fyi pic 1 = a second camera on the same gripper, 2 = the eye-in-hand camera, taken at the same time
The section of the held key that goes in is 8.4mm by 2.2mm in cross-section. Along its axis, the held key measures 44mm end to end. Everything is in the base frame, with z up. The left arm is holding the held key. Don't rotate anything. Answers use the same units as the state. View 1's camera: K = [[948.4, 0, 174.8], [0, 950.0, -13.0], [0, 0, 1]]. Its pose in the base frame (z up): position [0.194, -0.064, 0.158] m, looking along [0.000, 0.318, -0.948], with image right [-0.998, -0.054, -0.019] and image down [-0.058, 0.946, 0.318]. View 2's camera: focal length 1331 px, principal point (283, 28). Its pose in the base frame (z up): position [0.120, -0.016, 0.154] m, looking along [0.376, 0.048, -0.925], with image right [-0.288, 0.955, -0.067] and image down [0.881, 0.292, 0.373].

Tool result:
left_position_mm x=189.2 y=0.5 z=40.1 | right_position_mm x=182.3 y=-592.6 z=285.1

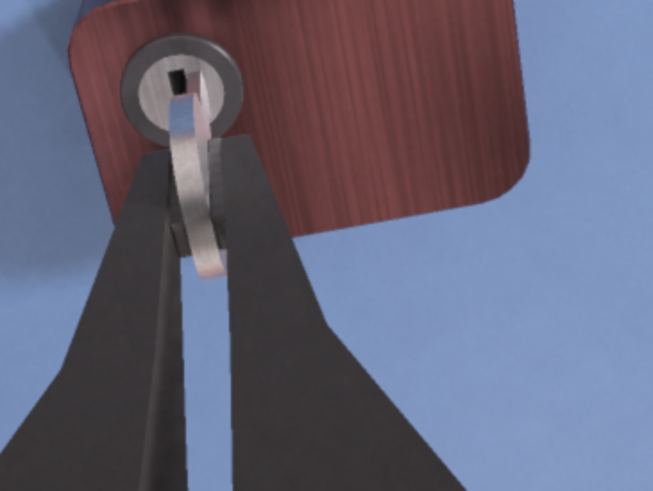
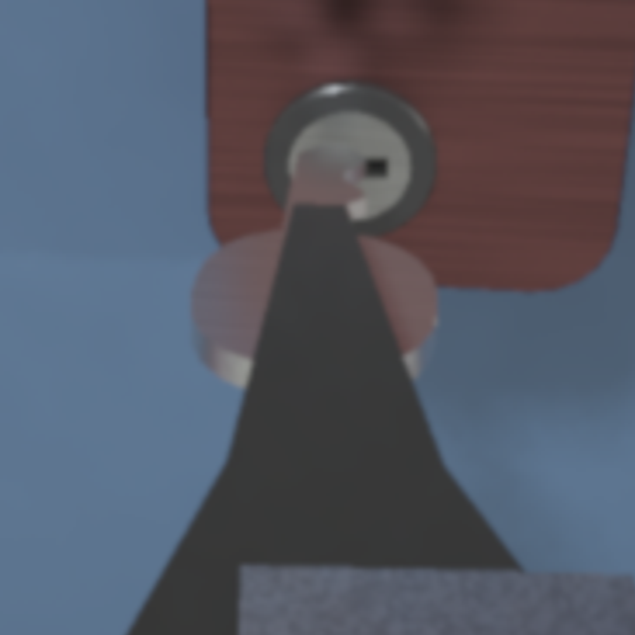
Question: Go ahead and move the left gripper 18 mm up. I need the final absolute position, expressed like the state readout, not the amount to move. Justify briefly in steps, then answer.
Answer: Now at x=189.2 y=0.5 z=40.1
Move by x=0.0 y=0.0 z=18.0
x: 189.2 + 0.0 = 189.2
y: 0.5 + 0.0 = 0.5
z: 40.1 + 18.0 = 58.1
Final answer: x=189.2 y=0.5 z=58.1
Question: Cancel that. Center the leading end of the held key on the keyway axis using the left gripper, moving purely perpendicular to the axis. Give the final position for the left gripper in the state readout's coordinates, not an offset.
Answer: x=192.1 y=3.2 z=40.1
